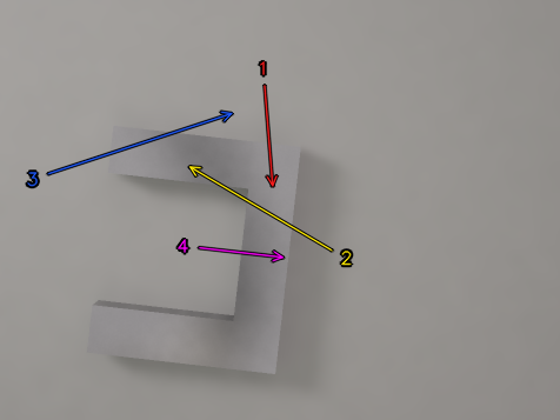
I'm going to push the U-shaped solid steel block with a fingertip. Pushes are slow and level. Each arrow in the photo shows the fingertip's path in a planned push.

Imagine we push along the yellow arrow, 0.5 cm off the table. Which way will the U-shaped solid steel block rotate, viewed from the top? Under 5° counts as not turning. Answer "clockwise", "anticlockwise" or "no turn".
anticlockwise
